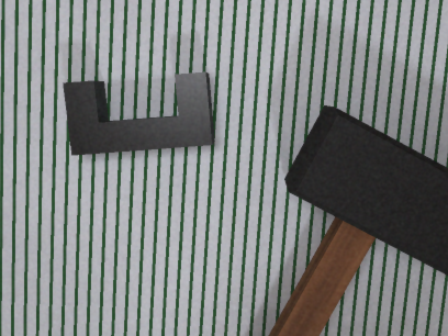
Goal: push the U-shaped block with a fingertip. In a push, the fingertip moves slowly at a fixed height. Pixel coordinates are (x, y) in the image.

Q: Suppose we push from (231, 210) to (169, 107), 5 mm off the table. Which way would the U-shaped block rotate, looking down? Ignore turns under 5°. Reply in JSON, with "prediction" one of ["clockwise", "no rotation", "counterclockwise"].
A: {"prediction": "counterclockwise"}
